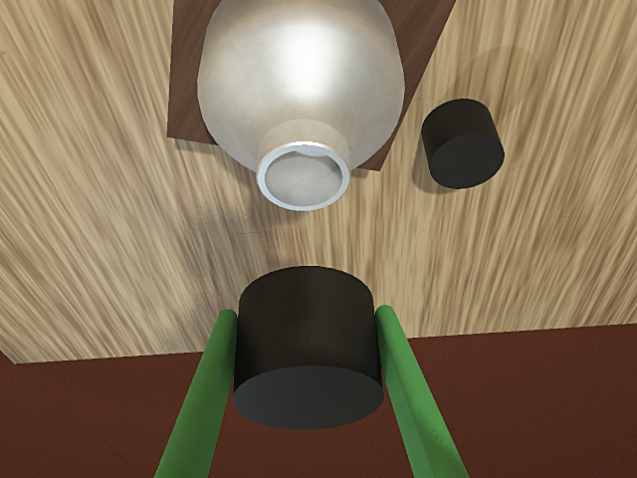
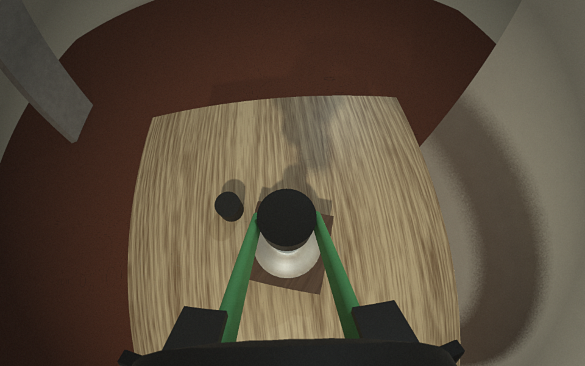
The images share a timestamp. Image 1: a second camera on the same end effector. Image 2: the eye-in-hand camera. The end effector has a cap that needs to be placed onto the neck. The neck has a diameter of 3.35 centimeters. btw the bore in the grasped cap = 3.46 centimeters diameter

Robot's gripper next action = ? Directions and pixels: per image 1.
It's lined up and straight, so slide it straight on.

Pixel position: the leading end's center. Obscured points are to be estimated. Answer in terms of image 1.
(306, 305)

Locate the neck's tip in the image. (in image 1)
(303, 179)

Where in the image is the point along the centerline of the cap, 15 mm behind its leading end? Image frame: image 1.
(307, 351)

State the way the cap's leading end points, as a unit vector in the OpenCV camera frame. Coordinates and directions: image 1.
[-0.03, -0.77, 0.64]

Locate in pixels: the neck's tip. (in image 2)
(287, 237)

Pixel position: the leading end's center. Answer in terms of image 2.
(286, 226)

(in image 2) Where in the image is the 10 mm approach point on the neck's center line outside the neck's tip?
(287, 235)

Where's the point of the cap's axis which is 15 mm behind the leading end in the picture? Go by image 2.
(286, 221)

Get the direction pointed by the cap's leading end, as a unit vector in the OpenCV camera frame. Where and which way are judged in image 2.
[-0.01, 0.40, 0.92]

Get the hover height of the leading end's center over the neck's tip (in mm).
52.5

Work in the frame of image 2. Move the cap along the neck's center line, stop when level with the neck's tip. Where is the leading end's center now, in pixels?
(287, 237)

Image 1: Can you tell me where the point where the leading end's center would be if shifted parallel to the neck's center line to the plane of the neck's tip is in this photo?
(303, 179)

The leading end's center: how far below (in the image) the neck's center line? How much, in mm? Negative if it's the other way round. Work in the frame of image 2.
0.2
